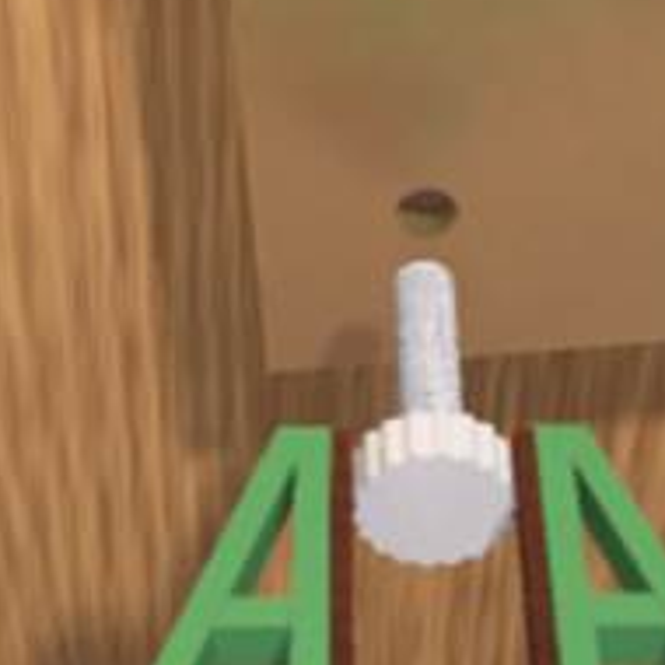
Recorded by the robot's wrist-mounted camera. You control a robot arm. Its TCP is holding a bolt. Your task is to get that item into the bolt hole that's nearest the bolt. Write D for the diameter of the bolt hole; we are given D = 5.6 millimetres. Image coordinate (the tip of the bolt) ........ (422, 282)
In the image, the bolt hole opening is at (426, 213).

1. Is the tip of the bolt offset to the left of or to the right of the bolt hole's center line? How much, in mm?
1.0 mm left
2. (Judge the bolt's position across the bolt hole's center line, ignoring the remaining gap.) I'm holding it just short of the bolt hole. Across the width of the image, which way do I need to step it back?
To the right.
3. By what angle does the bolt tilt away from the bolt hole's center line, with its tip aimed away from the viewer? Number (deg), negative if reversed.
1
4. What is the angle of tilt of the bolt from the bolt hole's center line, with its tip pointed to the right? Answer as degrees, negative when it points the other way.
3
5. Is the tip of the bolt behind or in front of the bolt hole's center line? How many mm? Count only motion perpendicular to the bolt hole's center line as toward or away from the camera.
0.9 mm in front
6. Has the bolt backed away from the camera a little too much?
No
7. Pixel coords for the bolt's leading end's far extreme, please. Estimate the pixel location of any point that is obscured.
(425, 304)
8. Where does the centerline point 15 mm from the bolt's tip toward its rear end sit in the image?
(430, 419)
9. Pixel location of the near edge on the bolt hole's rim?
(423, 189)
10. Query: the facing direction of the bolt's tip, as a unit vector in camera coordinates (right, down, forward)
[0.00, -0.54, 0.84]
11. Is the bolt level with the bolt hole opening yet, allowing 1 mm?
No
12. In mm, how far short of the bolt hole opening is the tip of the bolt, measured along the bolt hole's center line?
9.3 mm
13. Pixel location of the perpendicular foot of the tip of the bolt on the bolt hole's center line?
(436, 289)
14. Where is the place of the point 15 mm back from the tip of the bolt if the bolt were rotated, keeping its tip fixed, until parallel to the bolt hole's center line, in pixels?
(440, 420)
